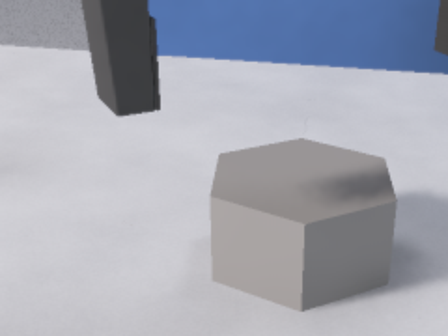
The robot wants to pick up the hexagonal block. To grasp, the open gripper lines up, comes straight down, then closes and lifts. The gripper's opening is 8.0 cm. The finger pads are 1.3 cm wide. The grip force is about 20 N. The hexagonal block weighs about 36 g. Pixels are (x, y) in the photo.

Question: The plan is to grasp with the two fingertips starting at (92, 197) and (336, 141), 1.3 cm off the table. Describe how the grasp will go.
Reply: The fingers miss it, and close on air.
